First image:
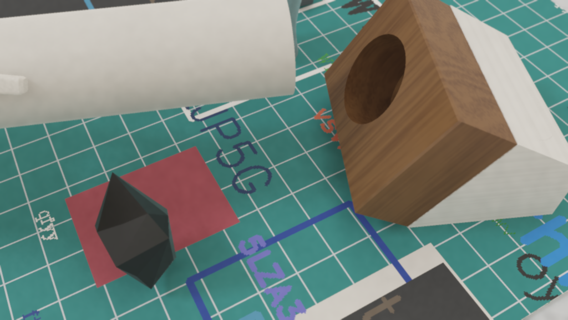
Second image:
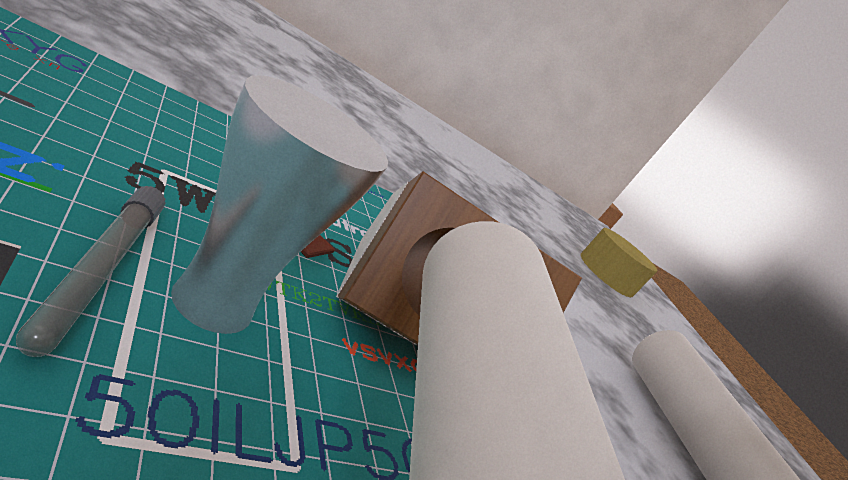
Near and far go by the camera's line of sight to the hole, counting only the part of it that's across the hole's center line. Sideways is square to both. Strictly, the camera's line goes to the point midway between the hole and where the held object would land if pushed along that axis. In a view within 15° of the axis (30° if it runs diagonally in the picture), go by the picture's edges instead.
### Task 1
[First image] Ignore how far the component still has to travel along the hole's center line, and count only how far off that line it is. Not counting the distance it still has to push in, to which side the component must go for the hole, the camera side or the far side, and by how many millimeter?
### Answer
To the camera side, 1.1 mm.
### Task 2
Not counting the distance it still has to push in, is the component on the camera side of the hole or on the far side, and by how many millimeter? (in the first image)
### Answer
On the far side, 1.1 mm.
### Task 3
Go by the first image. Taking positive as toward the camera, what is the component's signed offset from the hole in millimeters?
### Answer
-1.1 mm
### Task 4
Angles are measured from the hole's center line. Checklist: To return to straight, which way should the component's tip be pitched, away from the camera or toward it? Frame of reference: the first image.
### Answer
The tip should be pitched 16° away from the camera.
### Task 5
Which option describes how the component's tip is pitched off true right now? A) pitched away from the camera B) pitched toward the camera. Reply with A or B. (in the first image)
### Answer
B
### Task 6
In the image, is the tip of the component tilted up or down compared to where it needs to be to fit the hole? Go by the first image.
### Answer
up
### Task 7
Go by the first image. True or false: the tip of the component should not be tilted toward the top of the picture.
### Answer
True
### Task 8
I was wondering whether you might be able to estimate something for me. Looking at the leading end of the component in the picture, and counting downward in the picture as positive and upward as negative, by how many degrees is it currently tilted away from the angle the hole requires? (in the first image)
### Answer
-28°
